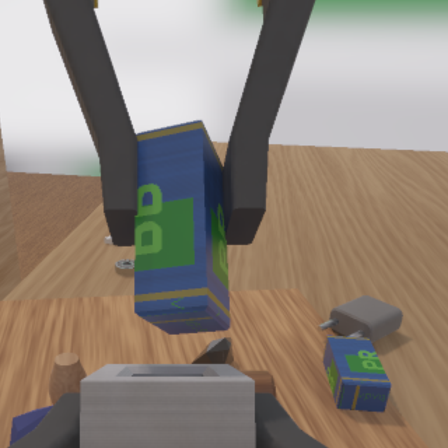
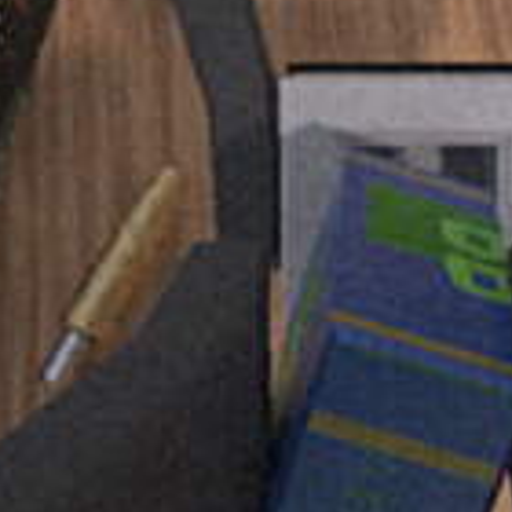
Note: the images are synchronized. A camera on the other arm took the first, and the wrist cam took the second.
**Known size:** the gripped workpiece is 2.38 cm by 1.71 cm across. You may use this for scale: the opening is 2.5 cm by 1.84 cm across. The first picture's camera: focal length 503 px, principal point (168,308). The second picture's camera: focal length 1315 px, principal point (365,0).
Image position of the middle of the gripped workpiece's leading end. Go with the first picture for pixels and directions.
(185,324)
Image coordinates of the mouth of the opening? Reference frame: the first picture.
(167,370)
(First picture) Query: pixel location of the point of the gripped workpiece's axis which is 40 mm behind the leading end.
(182,175)
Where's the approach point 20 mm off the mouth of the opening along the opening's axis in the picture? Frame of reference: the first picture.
(167,288)
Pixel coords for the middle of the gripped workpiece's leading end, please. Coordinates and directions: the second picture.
(386,260)
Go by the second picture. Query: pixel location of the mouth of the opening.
(423,248)
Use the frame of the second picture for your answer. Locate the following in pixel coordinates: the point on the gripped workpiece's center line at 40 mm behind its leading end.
(387,441)
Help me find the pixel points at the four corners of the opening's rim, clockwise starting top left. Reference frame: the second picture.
(348,146), (497,146), (499,351), (349,351)
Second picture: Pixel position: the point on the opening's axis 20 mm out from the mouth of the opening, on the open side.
(426,278)
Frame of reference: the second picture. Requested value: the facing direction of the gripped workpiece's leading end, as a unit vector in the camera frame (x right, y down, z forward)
[0.02, -0.19, 0.98]
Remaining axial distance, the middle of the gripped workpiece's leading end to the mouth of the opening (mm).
11.3 mm
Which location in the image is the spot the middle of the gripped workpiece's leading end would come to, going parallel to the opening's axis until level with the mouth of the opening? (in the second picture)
(387,245)
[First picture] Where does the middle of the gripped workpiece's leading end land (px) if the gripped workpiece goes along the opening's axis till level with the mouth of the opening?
(185,370)
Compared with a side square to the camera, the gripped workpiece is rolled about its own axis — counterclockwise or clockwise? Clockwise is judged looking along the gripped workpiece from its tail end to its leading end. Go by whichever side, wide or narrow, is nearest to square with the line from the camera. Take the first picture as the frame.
clockwise
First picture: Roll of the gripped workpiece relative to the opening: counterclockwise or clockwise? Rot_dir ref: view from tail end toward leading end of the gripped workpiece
clockwise
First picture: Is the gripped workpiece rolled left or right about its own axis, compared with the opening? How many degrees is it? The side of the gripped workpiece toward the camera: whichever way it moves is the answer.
left, 19°
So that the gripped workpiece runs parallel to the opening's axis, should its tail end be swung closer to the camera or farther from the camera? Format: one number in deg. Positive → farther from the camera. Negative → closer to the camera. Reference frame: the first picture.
-13
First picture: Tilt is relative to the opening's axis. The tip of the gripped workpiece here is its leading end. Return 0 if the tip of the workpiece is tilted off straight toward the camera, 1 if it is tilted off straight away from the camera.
0
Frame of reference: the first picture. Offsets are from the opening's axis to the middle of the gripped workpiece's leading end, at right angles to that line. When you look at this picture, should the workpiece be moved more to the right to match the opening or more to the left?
left
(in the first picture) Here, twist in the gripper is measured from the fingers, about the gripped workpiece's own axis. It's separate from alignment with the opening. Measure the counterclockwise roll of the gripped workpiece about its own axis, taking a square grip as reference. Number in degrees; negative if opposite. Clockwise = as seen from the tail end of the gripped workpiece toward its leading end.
-19
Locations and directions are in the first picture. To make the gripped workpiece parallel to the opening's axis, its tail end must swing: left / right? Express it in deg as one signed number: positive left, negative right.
-1
